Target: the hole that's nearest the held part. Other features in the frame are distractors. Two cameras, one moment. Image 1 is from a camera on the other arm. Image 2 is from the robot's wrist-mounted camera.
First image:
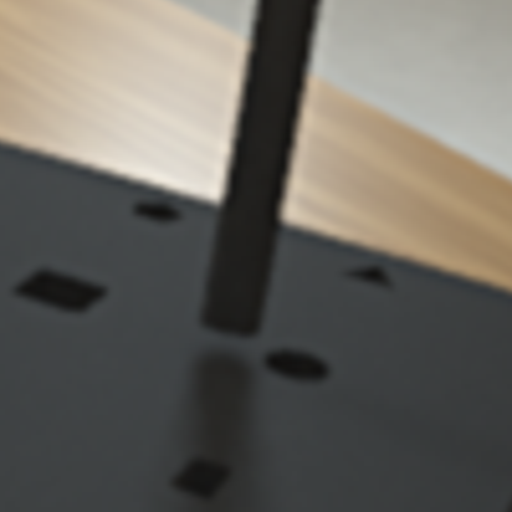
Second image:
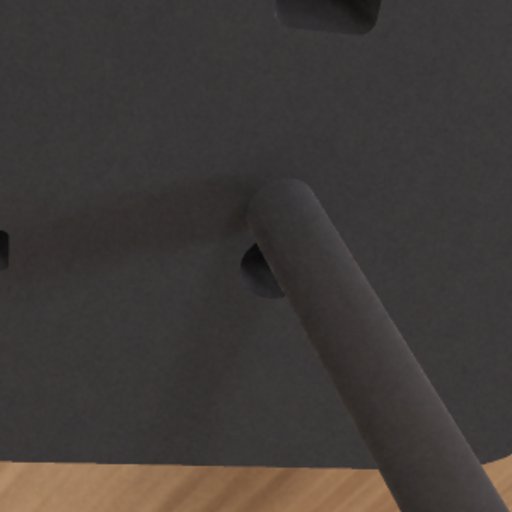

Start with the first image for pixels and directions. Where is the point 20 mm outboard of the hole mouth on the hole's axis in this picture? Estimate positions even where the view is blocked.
(334, 178)

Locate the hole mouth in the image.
(297, 365)

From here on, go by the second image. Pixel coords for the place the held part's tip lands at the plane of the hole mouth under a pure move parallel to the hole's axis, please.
(277, 196)

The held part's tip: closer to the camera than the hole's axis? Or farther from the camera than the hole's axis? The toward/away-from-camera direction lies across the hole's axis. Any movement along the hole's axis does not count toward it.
Closer

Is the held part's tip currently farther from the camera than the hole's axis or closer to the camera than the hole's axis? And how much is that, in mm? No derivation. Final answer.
7.2 mm closer

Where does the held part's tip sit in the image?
(281, 211)

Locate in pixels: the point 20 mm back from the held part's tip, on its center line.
(362, 352)

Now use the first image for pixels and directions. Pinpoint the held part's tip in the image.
(229, 326)

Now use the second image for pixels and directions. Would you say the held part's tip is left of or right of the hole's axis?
Right

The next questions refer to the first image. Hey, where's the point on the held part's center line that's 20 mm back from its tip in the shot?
(265, 130)

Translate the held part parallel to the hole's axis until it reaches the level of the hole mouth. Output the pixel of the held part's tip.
(225, 348)

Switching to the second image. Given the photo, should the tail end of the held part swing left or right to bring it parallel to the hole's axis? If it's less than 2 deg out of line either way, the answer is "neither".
Left

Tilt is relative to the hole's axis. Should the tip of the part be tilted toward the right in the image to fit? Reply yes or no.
yes

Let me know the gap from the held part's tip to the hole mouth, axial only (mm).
2.4

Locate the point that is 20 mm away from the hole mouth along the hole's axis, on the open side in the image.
(312, 412)

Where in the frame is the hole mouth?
(276, 267)
